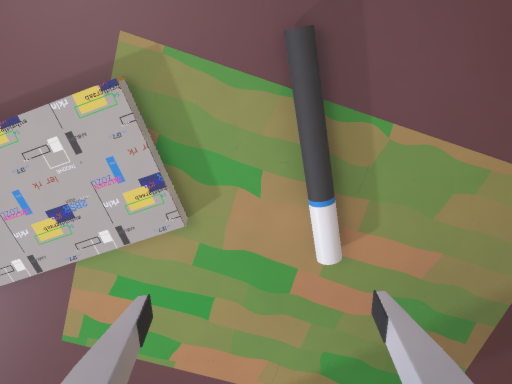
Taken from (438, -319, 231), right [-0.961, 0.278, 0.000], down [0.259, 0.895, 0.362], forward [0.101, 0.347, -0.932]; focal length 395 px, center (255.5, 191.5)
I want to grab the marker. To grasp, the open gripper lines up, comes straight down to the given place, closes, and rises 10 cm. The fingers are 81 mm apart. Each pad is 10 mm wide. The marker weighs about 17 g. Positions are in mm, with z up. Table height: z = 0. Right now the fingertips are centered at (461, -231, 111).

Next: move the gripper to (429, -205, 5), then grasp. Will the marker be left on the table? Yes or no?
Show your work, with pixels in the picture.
Open fingertips: (255, 221) and (383, 219)
Their height above the table: 5 mm
Way in: clear.
The fingers overlap it by 11 mm from their tips.
Width at the pads: 16 mm
Once gripped, the pads press on it about 5° from head-on.
Weight: about 17 g
Center of mass: (315, 155), 44 mm horizontally from the middle of where it's gripped
The pads can hold that.
Answer: No

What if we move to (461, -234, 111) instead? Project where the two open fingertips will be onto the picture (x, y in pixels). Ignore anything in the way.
(148, 299) and (370, 295)

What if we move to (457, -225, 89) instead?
(179, 283) and (371, 279)

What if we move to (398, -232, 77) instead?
(306, 220) and (495, 216)

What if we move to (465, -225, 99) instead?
(155, 301) and (357, 298)
